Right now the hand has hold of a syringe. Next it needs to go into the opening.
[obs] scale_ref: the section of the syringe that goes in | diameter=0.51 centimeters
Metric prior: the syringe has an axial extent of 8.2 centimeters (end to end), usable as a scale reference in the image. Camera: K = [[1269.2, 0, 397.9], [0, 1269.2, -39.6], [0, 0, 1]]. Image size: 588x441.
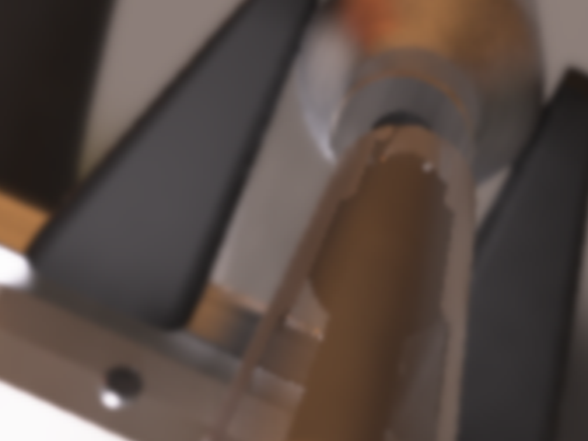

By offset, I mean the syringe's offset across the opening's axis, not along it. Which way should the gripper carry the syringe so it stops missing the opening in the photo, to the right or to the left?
It should carry it to the left.

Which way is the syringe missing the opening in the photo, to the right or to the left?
It's missing it to the right.
